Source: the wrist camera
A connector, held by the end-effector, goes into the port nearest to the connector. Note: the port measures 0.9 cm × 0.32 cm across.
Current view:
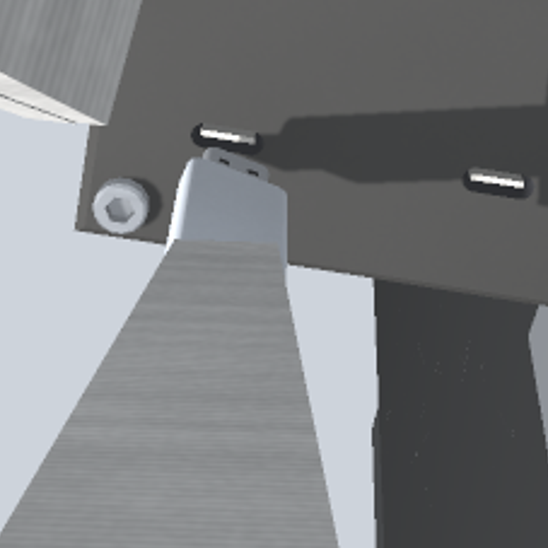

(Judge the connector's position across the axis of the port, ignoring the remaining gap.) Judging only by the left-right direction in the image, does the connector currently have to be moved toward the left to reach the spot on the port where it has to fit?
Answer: Yes
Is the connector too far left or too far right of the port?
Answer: right
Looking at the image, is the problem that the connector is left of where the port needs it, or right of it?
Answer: It's right of it.
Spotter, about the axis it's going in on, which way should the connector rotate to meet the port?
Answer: Counterclockwise
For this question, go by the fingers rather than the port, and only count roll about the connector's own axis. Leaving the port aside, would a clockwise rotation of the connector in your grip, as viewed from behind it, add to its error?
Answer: Yes
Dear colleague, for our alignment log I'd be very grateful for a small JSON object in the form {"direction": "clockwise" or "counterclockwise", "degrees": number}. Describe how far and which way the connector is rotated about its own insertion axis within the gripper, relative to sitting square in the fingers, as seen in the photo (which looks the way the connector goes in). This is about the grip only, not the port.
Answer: {"direction": "clockwise", "degrees": 21}
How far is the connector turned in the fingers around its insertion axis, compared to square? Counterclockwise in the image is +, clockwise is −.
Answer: -21°
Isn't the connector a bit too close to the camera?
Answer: No
